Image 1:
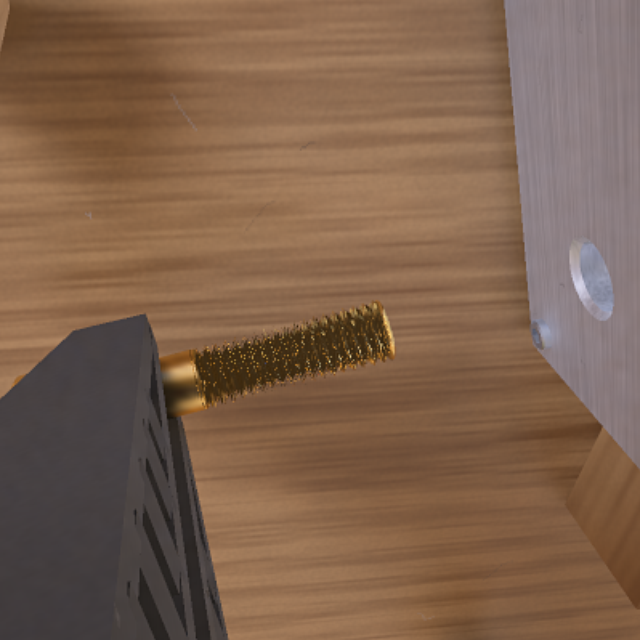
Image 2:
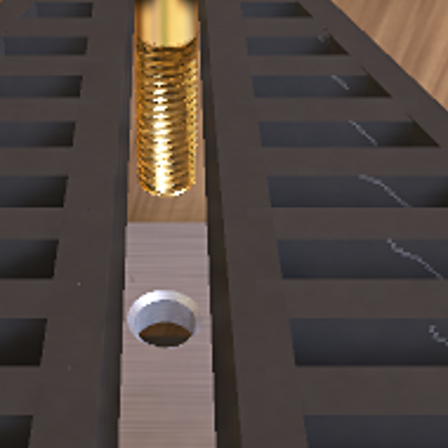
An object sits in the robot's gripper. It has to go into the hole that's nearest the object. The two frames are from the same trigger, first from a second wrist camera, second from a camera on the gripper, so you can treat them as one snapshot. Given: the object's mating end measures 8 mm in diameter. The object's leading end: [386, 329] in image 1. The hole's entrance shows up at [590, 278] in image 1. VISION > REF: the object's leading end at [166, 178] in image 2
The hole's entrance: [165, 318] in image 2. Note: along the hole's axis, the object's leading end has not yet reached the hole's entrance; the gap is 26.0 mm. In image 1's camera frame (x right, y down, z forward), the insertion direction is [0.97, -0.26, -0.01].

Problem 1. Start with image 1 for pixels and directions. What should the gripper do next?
It's lined up and straight, so guide it straight in.

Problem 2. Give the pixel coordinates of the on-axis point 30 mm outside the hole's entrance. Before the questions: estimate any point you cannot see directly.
[356, 340]

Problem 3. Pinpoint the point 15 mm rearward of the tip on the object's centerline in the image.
[270, 360]

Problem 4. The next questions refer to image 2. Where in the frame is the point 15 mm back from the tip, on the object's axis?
[166, 88]

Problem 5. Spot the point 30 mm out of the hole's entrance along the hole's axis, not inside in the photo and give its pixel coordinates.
[165, 157]

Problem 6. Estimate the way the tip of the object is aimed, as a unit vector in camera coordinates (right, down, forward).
[0.00, 0.86, 0.52]

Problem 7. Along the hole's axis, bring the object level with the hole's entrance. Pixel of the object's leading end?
[166, 315]

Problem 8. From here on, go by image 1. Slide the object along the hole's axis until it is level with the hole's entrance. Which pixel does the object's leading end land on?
[588, 275]
